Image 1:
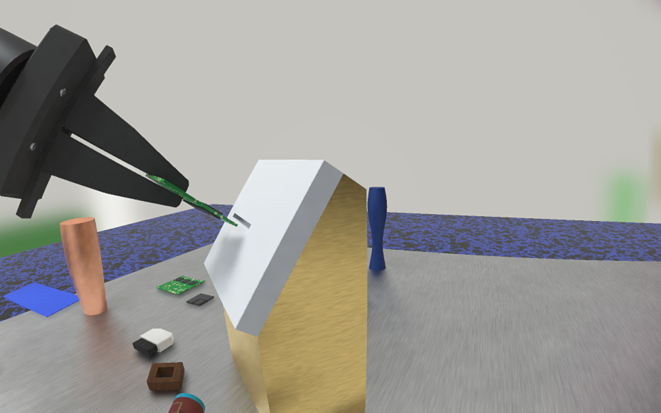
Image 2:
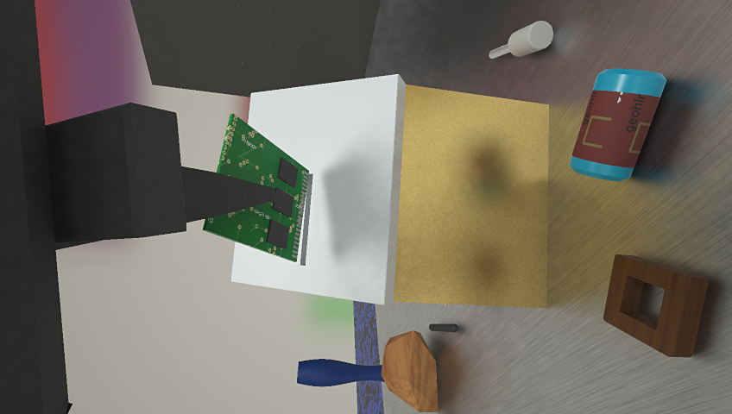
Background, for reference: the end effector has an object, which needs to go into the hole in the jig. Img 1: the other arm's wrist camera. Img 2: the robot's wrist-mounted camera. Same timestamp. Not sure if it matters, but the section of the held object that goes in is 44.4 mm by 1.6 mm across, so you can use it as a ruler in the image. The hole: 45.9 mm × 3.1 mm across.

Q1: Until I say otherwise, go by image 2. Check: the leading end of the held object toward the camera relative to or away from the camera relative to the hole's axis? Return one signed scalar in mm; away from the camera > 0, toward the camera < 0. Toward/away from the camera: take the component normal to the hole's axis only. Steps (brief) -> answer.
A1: Image 2: leading end at [302, 214], hole at [306, 218]
Image 1: leading end at [221, 218], hole at [240, 220]
Let g be the gap along the axis, d the offset away from image 2's camera, and s the offset downward in image 2
s ≈ -1.8 mm
In image 2 it looks 2.4 mm out along the axis: 0.54 g + 0.84 d + 0.01 s = 2.4
In image 1 it looks 11.3 mm out along the axis: 0.96 g - 0.03 d + 0.28 s = 11.3
Solving: g = 12.1 mm, d = -4.9 mm
Answer: -4.9
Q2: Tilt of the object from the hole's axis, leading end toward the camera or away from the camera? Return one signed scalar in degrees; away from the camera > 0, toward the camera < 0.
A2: -5
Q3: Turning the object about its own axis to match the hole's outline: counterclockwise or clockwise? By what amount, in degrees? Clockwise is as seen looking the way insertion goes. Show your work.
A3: Across its leading end, its midline runs from [295, 261] to [307, 171]
Matched to the hole, that would run from [291, 261] to [311, 171]
So it's rolled about 6° counterclockwise
Answer: clockwise, 6 degrees
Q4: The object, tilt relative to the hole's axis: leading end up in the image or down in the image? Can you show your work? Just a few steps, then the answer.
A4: Leading end at [302, 214]
50 mm back along its center line: [220, 169]
If it were straight, that would be at [220, 202]
The difference has a component of 33.1 px up in the image
At about 2.92 px/mm, that's 33.1 / 2.92 = 11.3 mm
Its back end leans asin(11.3 / 50) = 13° that way, so its leading end points down in the image
Answer: down
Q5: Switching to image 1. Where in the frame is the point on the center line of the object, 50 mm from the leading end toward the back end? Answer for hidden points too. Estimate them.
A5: [155, 178]
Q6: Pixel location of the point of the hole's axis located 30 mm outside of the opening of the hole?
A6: [200, 198]
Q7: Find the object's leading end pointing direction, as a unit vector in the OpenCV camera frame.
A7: [0.59, 0.47, 0.66]
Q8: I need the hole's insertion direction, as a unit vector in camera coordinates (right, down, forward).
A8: [0.75, 0.46, 0.48]
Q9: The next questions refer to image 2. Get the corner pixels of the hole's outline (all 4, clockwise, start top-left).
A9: [308, 173], [313, 173], [305, 265], [300, 265]
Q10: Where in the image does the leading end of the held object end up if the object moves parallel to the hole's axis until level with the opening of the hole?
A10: [315, 216]
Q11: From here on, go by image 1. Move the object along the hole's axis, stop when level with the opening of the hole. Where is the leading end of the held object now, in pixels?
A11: [237, 227]
